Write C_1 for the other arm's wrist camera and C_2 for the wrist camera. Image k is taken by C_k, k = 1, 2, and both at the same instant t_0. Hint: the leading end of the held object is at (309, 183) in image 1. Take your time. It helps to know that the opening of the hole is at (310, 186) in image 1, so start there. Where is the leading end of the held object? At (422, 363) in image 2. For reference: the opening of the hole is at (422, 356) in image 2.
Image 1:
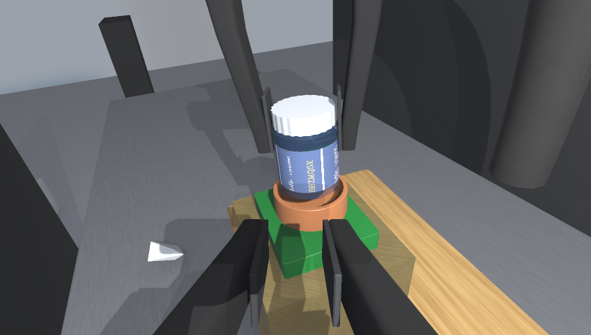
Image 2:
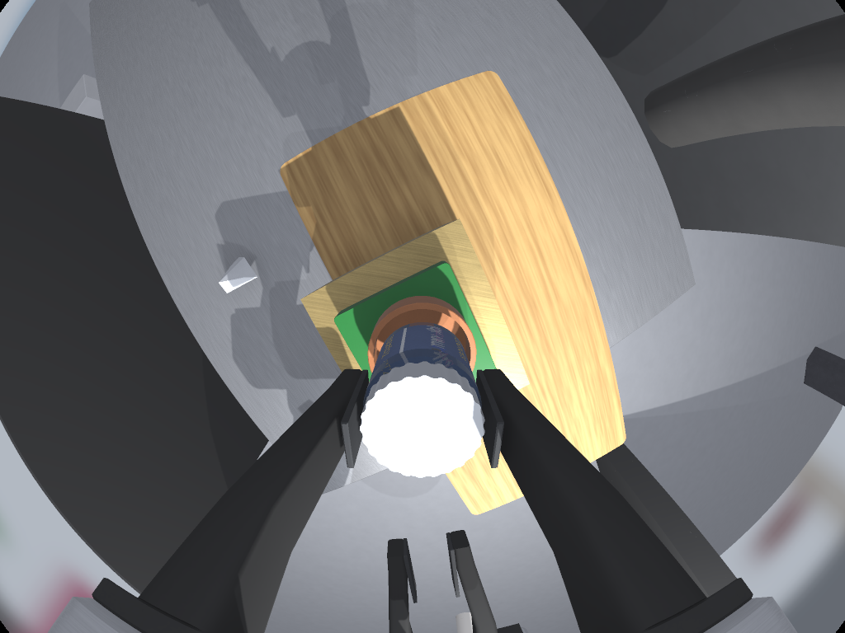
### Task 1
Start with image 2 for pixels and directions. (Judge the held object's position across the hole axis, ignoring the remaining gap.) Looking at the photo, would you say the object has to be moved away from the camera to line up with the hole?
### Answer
No
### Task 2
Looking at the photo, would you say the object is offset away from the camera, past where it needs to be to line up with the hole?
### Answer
Yes
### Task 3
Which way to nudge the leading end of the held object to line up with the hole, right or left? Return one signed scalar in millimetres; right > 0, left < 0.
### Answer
0.2
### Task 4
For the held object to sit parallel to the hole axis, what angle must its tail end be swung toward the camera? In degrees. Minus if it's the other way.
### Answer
0
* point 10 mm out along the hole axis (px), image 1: (309, 175)
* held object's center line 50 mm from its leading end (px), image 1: (304, 124)
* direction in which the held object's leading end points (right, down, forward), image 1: [0.09, 0.84, 0.53]
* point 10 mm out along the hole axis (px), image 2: (422, 363)
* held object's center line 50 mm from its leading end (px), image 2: (422, 412)
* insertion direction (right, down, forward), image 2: [-0.03, -0.25, 0.97]
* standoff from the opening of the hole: 4.6 mm
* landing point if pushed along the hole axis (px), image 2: (422, 360)
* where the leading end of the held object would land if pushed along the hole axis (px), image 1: (309, 187)
